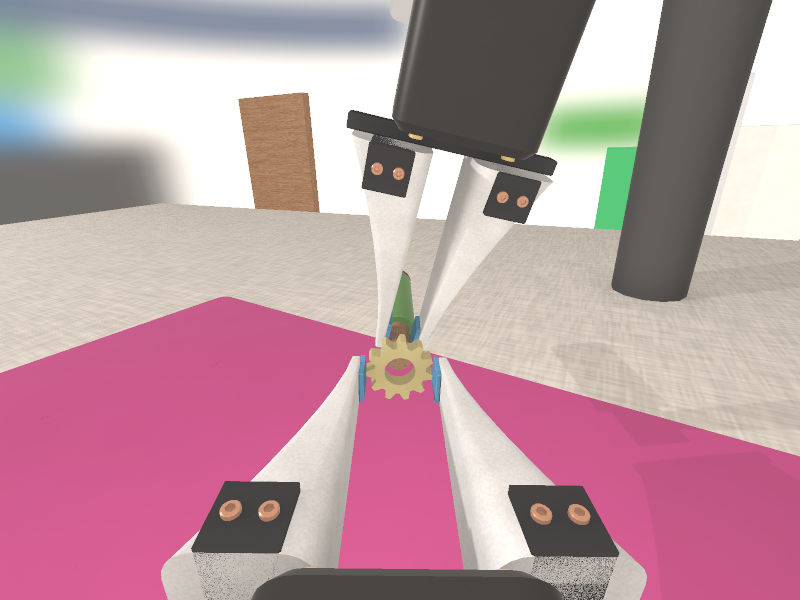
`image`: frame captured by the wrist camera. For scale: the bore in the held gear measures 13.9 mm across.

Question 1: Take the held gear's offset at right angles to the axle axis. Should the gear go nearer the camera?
No
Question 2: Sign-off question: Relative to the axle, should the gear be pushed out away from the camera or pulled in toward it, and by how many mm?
Out away from the camera, 4.4 mm
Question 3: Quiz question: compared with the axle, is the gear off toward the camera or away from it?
Toward it
